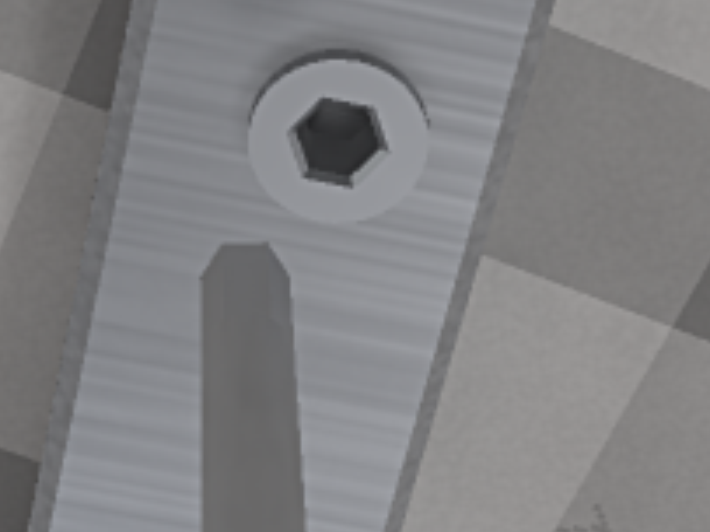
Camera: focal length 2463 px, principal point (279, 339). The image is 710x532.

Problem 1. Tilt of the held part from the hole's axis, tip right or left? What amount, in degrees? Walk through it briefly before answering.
Tip at (244, 273)
20 mm back along its center line: (250, 444)
If it were straight, that would be at (233, 440)
The difference has a component of 17.6 px right
At about 17.2 px/mm, that's 17.6 / 17.2 = 1.0 mm
Its rear end leans asin(1.0 / 20) = 3° that way, so its tip points left
Final answer: 3° left
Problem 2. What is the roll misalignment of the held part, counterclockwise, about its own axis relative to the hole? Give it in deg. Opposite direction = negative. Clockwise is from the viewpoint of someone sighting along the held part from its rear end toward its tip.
12
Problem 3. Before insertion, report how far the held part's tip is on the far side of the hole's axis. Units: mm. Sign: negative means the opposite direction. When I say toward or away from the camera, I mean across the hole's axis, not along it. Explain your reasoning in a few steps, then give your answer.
Tip at (244, 273), hole at (338, 143)
Gap along the axis ≈ 23.8 mm
Pushed straight in, it lands at (255, 117)
Its miss has a component of 23.1 px towards the camera
Scale that way ≈ 12.31 px/mm
Offset = 23.1 / 12.31 = 1.9 mm
Final answer: -1.9
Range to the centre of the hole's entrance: 18.2 cm
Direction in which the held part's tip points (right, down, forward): [-0.03, -0.52, 0.86]
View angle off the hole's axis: 26°
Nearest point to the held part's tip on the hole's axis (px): (337, 302)
